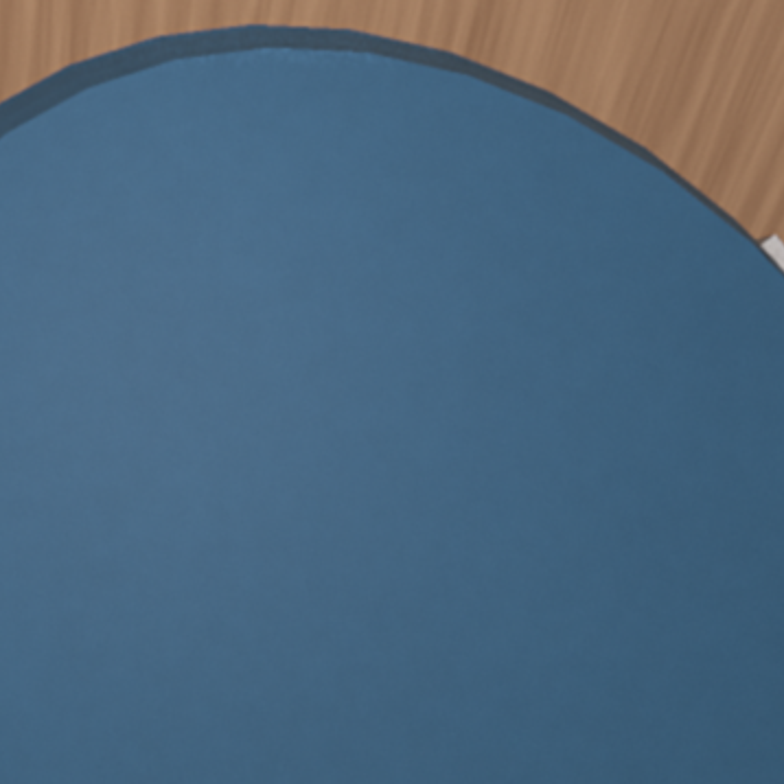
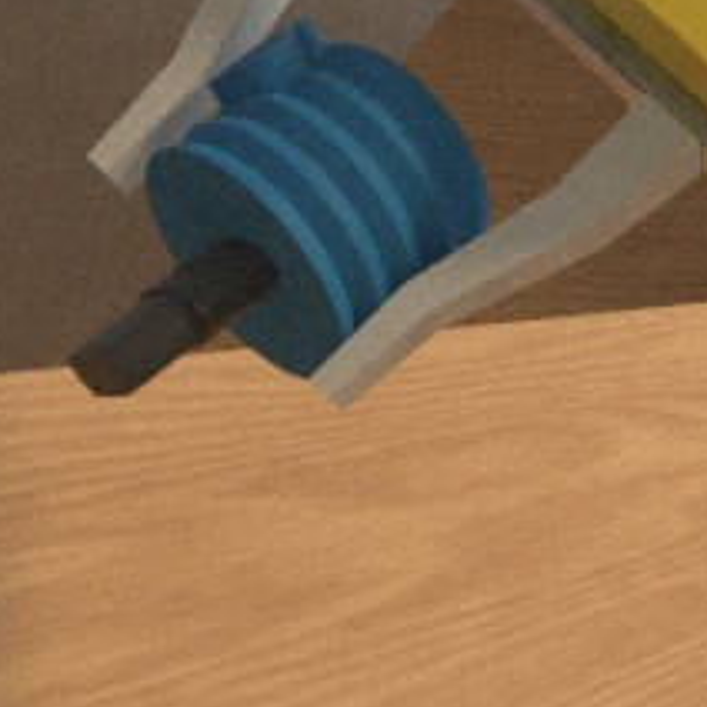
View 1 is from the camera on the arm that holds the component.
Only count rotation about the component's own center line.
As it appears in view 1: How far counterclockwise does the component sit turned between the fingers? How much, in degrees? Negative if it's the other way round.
+30.5
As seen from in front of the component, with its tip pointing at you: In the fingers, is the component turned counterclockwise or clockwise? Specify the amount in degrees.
clockwise, 30.5°
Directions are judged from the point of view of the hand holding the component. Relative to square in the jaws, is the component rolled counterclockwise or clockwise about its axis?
counterclockwise
